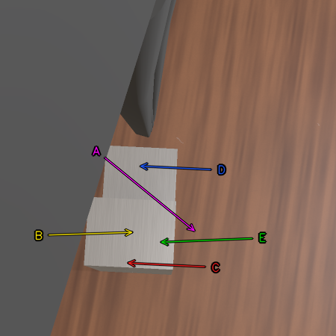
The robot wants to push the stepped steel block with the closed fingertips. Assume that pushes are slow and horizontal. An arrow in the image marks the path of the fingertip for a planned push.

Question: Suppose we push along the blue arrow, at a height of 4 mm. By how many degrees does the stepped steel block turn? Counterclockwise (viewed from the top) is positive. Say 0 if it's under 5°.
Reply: 27
